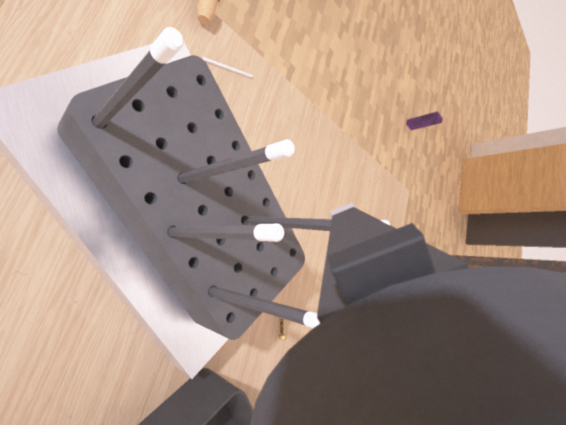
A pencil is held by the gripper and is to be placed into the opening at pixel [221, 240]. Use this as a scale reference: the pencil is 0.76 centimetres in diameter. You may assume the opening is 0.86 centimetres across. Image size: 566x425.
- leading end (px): [247, 220]

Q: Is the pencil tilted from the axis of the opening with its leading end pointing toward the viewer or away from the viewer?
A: away

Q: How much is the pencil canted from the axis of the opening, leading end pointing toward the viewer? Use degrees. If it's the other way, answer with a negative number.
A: -8
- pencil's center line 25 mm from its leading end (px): [262, 221]

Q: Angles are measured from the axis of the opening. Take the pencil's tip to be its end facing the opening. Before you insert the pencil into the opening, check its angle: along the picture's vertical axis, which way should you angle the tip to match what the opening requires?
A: Down

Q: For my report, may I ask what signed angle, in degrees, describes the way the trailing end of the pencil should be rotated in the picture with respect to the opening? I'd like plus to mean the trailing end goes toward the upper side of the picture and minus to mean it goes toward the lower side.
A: +3°
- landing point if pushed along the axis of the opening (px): [245, 220]
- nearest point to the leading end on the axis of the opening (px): [222, 240]

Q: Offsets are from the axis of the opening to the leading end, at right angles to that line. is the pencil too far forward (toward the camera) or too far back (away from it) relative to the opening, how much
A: too far back, 23.6 mm

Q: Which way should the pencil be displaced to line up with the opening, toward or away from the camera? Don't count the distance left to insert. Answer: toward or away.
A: toward
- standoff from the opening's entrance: 1.9 mm
